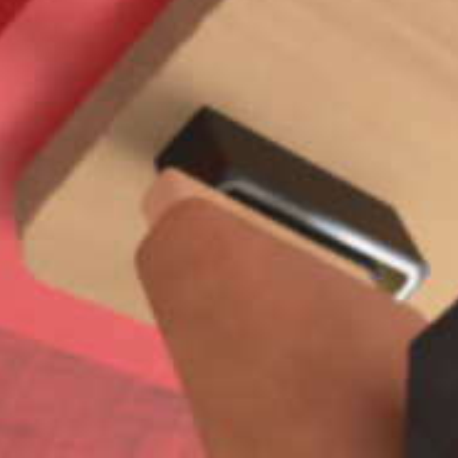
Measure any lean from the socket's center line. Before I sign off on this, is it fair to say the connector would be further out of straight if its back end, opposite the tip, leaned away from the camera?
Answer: No
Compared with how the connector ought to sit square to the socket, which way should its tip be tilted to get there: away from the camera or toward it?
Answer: Toward it
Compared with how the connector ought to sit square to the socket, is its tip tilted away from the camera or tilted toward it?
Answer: Away from the camera
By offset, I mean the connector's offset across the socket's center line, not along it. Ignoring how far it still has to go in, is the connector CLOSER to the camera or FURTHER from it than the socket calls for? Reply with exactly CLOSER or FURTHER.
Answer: CLOSER
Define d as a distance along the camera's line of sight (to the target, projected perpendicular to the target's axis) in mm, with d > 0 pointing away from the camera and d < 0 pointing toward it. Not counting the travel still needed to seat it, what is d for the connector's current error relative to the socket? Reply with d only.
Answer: -7.8
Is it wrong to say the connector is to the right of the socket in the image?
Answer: Yes
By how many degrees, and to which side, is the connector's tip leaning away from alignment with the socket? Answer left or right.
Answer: 4 degrees, left
